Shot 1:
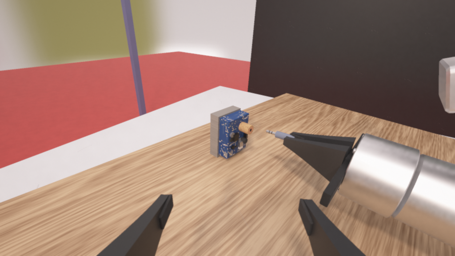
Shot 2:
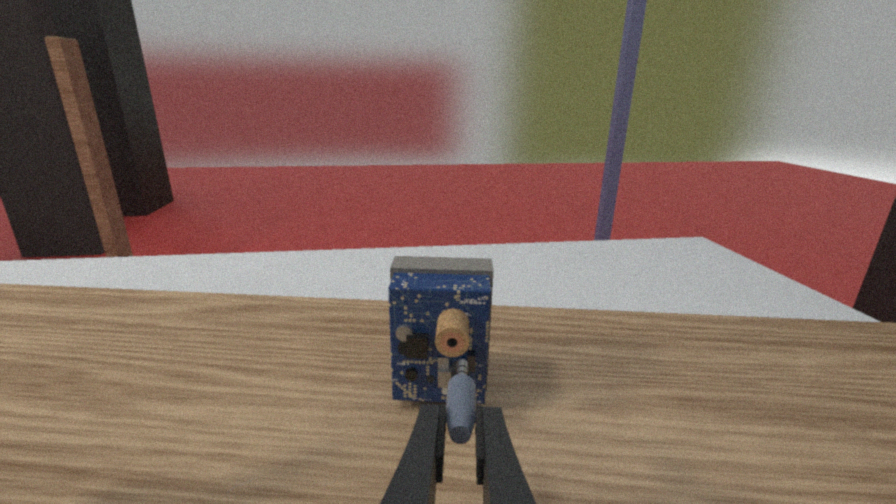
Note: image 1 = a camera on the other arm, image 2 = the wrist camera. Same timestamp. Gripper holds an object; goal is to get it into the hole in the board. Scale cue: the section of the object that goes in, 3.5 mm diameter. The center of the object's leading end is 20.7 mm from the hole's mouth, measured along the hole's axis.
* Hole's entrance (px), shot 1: x=250, y=130
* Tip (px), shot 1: x=266, y=131
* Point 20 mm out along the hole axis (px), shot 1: x=263, y=135
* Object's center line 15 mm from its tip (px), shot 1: x=277, y=134
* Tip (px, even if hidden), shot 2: x=462, y=363
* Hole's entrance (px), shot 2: x=452, y=342
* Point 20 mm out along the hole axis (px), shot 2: x=450, y=374
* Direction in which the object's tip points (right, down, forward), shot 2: [0.06, -0.26, 0.96]
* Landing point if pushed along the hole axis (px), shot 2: x=462, y=330
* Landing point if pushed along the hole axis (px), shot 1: x=252, y=125
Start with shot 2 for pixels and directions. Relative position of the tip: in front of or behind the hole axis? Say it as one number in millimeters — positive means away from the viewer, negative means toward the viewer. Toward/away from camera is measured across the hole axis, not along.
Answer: -5.3
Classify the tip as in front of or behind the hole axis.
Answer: In front
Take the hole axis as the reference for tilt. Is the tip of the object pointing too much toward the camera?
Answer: No
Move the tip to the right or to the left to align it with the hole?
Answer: Left
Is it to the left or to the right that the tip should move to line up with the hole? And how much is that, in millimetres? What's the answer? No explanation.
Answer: 3.9 mm left
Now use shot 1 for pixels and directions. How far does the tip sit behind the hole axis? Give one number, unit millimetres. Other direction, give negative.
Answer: 0.7
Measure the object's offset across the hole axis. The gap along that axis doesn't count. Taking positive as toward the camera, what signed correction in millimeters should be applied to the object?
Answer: +0.7 mm
